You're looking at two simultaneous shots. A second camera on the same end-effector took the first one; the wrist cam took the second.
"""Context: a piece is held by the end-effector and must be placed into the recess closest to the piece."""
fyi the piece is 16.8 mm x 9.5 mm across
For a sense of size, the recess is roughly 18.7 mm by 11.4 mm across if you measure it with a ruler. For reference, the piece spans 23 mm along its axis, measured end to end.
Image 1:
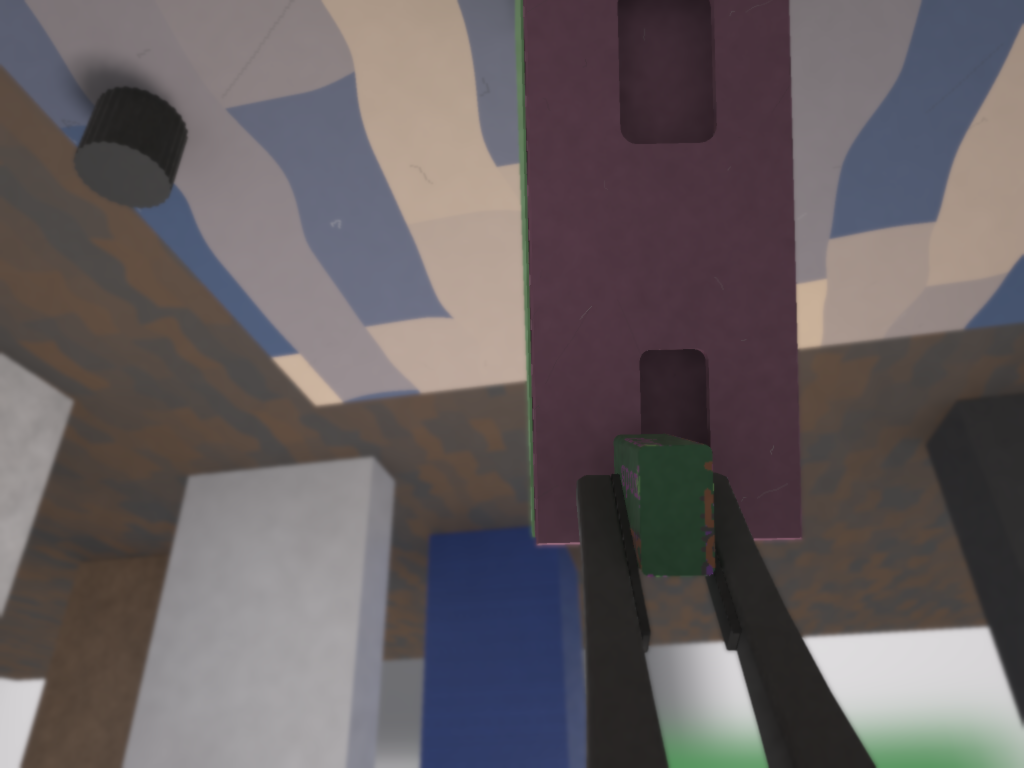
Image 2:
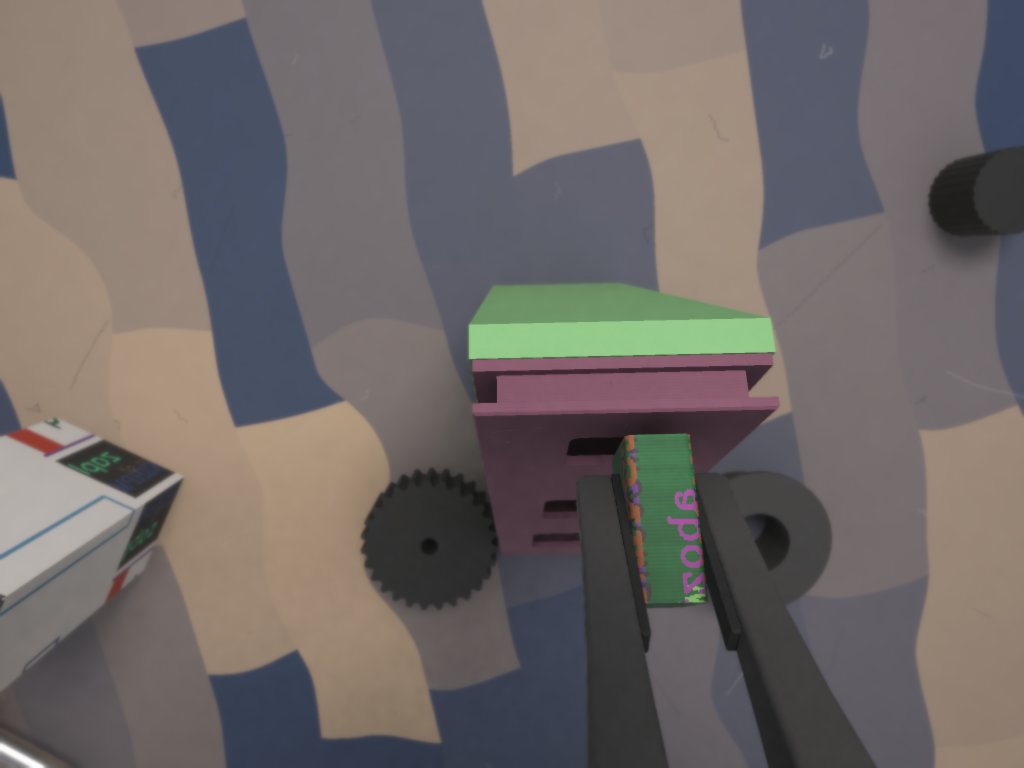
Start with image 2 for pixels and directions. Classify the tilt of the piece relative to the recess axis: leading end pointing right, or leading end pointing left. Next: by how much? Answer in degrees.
0 degrees
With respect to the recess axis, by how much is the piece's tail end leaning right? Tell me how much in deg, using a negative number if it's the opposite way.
0
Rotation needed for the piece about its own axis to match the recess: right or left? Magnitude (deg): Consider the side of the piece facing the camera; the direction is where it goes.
0 degrees
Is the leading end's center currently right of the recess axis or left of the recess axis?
Right
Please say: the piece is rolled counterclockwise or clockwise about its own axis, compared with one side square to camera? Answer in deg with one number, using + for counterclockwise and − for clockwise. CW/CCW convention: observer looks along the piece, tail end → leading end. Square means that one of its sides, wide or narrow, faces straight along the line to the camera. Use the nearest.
-11
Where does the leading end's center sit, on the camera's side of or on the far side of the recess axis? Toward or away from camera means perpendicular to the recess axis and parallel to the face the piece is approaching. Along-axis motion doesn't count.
Camera's side
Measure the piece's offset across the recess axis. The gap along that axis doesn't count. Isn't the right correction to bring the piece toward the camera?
No
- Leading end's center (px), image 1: [644, 486]
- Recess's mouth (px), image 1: [675, 405]
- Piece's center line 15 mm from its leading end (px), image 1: [663, 500]
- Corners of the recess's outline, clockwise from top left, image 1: [639, 349], [708, 348], [710, 461], [641, 463]
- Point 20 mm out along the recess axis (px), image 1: [708, 409]
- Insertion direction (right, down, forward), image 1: [0.00, 0.01, 1.00]
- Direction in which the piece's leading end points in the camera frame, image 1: [0.01, 0.01, 1.00]
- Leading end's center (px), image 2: [648, 448]
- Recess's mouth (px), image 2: [599, 452]
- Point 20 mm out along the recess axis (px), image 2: [607, 571]
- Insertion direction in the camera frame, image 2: [-0.02, -0.94, 0.34]
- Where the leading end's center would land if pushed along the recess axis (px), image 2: [646, 430]
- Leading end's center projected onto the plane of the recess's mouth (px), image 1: [640, 484]
